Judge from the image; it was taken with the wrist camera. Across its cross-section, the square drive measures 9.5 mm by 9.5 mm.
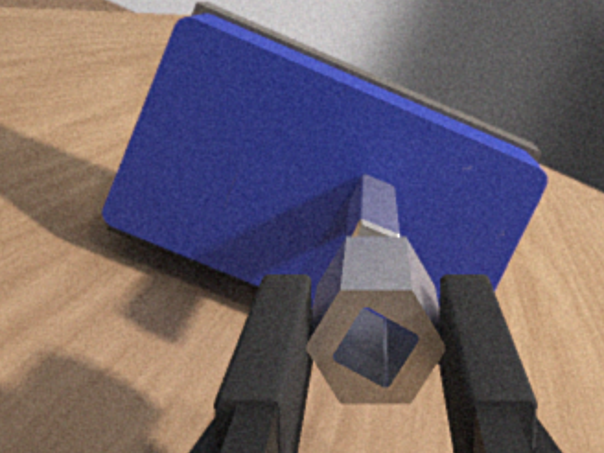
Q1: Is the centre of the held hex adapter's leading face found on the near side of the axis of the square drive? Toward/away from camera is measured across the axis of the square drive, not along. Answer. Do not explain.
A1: Yes
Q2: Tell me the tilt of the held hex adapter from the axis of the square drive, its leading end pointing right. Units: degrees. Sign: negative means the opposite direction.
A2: 0
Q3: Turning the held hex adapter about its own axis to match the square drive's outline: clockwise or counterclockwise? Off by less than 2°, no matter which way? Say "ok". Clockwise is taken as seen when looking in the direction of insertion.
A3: Counterclockwise
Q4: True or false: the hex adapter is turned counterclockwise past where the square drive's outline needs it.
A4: False
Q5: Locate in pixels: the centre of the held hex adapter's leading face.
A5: (375, 284)
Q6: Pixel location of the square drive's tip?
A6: (371, 247)
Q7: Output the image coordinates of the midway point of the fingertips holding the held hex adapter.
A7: (375, 321)
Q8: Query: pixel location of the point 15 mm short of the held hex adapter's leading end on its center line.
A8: (375, 323)
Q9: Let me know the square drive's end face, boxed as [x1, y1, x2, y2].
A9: [347, 224, 396, 270]
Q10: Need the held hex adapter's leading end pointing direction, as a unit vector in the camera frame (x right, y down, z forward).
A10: [0.00, -0.17, 0.99]
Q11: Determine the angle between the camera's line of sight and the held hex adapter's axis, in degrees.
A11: 23
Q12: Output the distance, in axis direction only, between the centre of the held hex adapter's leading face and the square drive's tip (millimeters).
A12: 24
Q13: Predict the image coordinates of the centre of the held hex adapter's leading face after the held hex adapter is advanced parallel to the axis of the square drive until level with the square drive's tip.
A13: (375, 238)
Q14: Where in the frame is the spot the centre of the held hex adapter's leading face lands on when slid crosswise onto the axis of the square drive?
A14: (371, 294)
